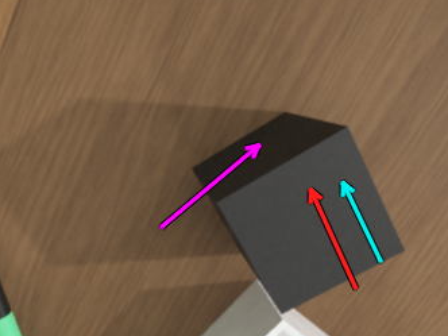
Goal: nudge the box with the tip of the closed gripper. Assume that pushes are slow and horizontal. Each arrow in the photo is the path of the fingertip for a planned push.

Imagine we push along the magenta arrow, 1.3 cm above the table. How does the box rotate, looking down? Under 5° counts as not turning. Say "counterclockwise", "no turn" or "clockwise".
clockwise
